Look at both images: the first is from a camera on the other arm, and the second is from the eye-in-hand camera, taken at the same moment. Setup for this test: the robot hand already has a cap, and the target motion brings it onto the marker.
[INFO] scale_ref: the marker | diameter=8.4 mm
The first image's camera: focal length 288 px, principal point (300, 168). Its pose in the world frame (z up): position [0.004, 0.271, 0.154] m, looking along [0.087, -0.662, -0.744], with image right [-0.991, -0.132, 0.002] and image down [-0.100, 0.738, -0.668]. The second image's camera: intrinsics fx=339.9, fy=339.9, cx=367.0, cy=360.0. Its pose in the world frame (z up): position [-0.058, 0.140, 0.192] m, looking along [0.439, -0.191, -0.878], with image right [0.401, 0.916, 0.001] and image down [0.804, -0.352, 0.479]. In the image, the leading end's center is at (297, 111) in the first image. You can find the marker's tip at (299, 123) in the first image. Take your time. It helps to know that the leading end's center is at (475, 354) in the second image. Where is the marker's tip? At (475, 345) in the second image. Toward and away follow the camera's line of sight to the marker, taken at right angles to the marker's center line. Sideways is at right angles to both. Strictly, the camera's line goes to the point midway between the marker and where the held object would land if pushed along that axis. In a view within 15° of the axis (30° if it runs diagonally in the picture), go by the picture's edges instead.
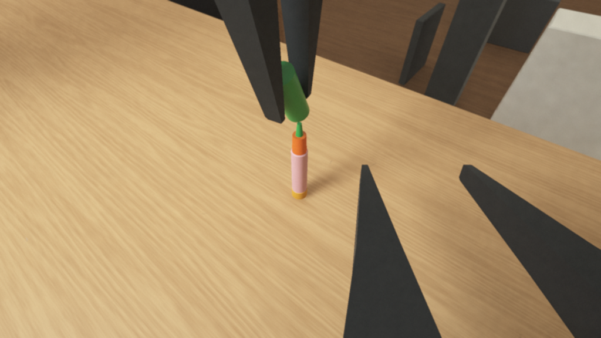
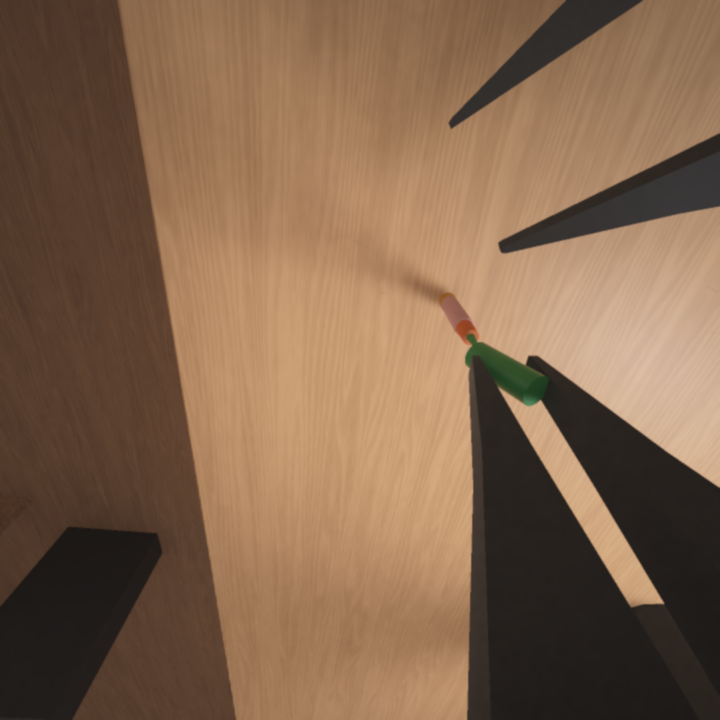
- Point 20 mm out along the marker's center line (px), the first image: (299, 89)
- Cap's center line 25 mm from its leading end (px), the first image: (283, 81)
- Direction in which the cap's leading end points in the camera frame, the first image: [0.23, 0.32, 0.92]
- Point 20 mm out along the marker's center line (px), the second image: (490, 368)
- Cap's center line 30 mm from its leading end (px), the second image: (535, 390)
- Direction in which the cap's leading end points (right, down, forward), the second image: [-0.44, -0.43, 0.79]
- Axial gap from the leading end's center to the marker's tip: 6 mm
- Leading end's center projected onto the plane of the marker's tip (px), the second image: (472, 348)
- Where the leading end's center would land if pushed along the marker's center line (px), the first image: (297, 120)
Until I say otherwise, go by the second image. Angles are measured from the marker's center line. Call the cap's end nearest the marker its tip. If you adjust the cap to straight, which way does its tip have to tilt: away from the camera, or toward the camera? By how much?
Away from the camera, 15.8 degrees
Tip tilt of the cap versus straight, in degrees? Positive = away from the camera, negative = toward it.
-15.8°
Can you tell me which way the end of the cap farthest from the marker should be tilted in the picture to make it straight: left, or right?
Left
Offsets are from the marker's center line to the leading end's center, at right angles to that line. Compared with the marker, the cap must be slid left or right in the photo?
Right
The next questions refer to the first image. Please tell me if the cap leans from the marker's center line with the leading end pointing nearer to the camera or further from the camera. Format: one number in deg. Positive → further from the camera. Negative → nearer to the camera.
22.6
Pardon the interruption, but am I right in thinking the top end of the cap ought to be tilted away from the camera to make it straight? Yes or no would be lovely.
Yes
